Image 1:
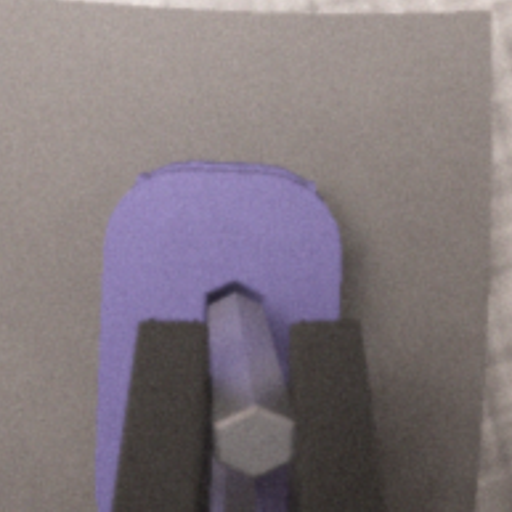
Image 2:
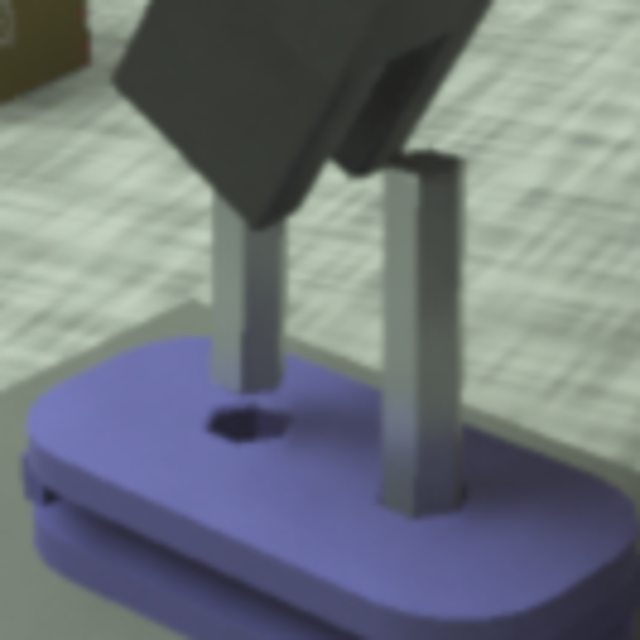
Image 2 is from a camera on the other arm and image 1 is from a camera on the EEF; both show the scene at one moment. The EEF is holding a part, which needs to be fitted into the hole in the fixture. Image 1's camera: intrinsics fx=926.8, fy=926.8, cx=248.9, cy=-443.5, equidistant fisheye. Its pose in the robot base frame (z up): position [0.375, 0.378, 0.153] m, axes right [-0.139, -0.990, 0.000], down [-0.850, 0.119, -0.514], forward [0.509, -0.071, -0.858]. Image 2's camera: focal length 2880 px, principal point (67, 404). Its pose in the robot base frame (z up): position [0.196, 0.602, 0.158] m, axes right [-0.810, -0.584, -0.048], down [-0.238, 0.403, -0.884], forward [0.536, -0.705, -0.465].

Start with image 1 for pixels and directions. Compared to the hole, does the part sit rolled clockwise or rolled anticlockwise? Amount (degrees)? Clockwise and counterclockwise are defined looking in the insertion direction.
Anticlockwise, 2 degrees

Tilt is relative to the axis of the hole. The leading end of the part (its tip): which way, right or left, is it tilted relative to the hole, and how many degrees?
Left, 3°

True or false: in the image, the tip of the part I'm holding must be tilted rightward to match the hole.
True
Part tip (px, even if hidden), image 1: (235, 319)
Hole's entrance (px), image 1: (234, 310)
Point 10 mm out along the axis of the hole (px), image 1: (232, 330)
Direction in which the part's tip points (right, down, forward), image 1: [-0.05, 0.51, 0.86]
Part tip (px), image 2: (248, 381)
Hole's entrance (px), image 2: (247, 421)
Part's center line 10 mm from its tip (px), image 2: (249, 290)
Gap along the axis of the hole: 4.5 mm
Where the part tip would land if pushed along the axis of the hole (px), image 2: (248, 420)
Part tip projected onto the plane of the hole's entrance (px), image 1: (235, 310)
